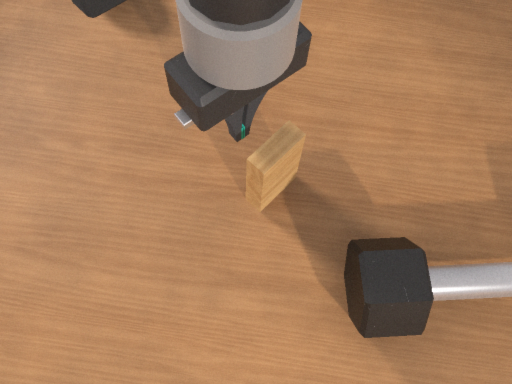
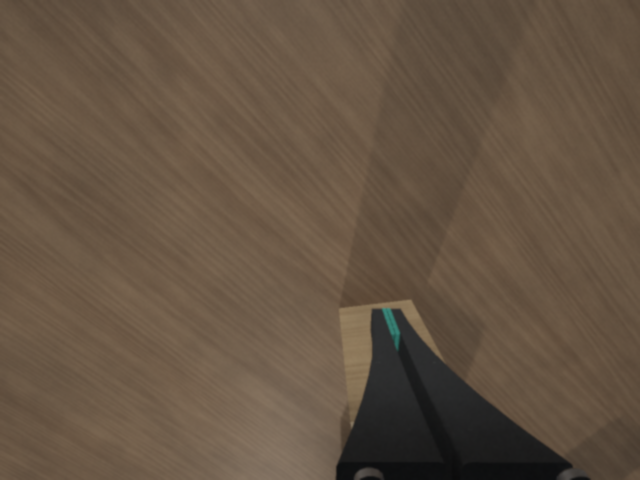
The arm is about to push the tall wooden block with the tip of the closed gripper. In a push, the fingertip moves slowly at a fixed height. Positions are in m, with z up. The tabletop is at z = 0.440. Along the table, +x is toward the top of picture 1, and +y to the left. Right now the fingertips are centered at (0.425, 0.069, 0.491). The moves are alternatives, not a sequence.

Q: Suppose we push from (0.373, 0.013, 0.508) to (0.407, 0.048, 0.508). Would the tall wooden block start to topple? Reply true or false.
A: true

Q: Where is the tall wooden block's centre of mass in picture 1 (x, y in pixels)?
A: (273, 169)

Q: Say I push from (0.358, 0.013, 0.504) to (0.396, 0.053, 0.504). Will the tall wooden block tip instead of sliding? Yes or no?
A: Yes

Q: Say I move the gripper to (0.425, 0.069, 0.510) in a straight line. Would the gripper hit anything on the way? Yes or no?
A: No

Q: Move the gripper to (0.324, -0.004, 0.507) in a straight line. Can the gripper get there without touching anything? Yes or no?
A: No
